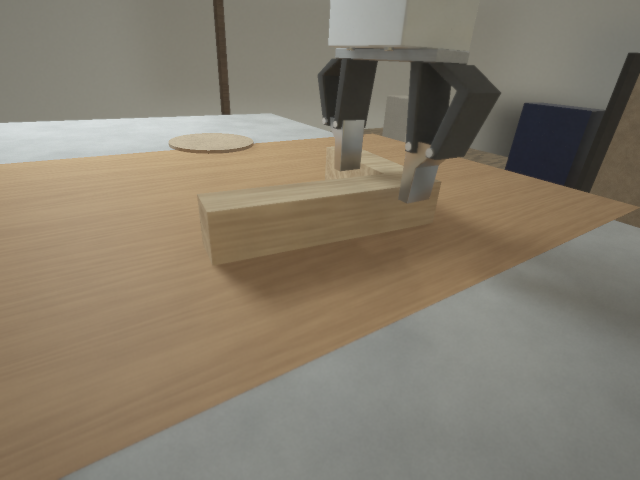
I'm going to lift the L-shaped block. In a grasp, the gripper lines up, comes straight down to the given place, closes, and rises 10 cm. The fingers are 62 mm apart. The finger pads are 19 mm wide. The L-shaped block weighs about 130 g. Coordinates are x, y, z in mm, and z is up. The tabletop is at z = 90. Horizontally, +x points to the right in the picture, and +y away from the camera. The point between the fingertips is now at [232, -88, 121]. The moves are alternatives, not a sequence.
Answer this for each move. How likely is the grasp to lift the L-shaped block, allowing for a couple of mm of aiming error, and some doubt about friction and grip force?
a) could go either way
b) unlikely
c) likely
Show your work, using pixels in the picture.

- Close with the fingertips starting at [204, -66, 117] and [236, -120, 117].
Open fingertips: [334, 176] and [390, 204]
Their height above the table: 27 mm
Way in: clear.
The fingers overlap it by 4 mm from their tips.
Width at the pads: 28 mm
Once gripped, the pads press on it head-on.
Weight: about 130 g
Center of mass: [344, 195], 21 mm horizontally from the middle of where it's gripped
The pads can hold that.
Answer: c

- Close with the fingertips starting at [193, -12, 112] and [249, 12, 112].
Open fingertips: [318, 163] and [378, 159]
Their height above the table: 22 mm
Way in: clear.
The fingers overlap it by 9 mm from their tips.
Width at the pads: 28 mm
Once gripped, the pads press on it head-on.
Weight: about 130 g
Center of mass: [344, 195], 76 mm horizontally from the middle of where it's gripped
The pads can hold that.
Answer: c

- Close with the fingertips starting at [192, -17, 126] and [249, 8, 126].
Open fingertips: [318, 148] and [380, 145]
Their height above the table: 36 mm
Way in: clear.
Between the pads: nothing. They close 4 mm short of it.
Answer: b
